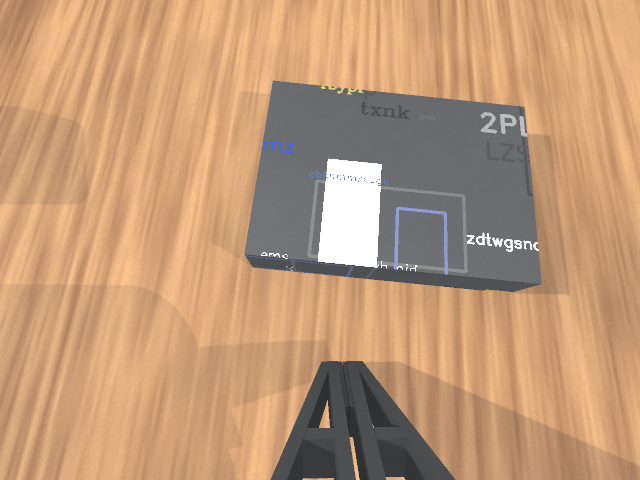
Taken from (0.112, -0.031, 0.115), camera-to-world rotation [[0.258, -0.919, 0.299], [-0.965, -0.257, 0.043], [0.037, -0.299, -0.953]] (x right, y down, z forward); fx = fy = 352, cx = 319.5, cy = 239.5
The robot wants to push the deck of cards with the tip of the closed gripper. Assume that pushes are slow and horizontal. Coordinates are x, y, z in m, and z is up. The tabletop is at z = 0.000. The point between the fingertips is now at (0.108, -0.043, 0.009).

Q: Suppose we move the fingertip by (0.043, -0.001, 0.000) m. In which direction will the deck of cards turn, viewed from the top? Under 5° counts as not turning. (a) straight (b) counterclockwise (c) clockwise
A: a

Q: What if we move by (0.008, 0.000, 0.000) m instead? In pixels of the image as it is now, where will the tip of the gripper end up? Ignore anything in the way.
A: (348, 347)

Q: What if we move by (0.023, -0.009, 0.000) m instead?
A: (390, 305)
